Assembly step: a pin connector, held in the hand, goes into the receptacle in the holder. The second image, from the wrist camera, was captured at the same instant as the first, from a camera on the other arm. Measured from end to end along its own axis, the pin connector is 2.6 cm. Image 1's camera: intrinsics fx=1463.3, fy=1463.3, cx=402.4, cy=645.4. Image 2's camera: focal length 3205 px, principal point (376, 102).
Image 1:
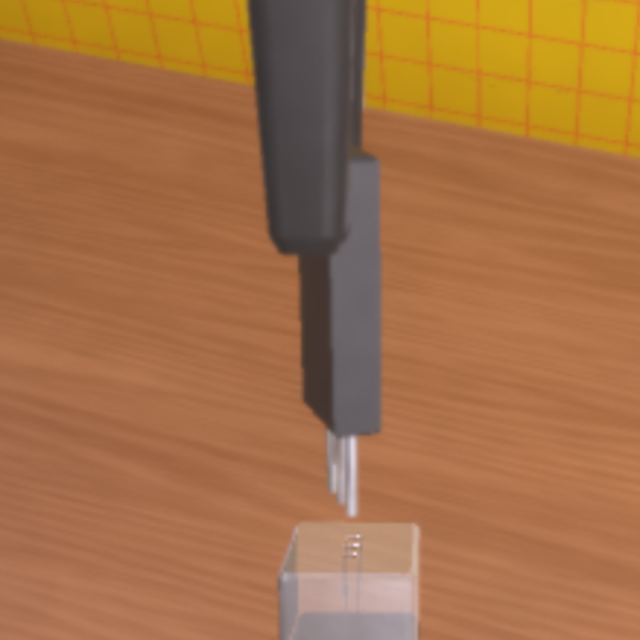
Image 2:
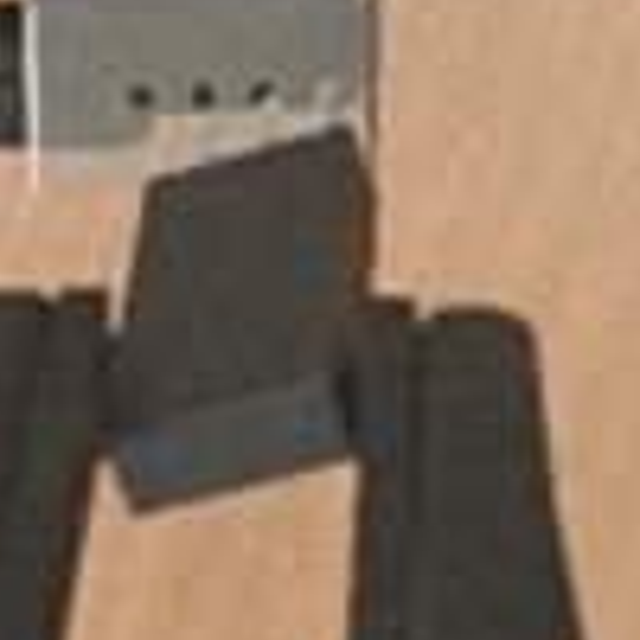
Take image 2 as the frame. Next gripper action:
Swing the pin connector's tail end 7 degrees to the right, pivoting on its tip. Twist it 20 degrees clockwise, as seen from its tail end. Shift the pin connector 3 mm to the left and 1 mm away from the viewer. Then guide it straight in.
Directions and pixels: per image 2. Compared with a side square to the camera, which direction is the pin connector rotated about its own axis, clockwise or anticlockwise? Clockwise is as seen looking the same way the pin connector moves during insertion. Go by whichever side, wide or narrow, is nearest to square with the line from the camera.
Anticlockwise
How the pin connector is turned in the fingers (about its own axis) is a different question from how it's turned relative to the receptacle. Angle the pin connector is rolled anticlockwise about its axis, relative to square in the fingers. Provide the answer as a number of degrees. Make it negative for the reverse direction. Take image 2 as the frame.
20
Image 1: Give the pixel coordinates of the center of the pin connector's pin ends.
(342, 501)
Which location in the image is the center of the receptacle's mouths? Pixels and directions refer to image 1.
(352, 546)
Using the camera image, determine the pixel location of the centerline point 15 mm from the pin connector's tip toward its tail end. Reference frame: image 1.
(338, 305)
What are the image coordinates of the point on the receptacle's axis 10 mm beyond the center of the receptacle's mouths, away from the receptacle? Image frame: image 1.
(350, 413)
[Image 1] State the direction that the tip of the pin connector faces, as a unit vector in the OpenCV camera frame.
[0.00, 0.89, 0.45]
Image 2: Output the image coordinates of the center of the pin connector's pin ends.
(273, 107)
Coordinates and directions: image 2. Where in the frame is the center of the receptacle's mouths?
(204, 97)
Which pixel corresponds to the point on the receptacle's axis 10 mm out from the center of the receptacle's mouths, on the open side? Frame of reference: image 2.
(218, 212)
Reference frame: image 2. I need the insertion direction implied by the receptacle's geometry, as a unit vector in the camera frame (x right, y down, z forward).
[-0.10, -0.46, 0.88]
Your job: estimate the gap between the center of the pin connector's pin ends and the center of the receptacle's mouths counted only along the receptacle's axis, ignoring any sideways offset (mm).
3 mm
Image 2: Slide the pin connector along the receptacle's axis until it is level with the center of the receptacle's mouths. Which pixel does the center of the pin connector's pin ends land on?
(268, 77)
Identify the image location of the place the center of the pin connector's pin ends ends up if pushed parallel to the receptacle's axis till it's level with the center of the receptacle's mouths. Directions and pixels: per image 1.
(343, 536)
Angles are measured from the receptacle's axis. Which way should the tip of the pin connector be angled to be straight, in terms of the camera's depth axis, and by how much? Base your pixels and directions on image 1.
Toward the camera, 7°
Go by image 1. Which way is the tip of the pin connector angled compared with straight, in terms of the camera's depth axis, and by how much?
Away from the camera, 7°
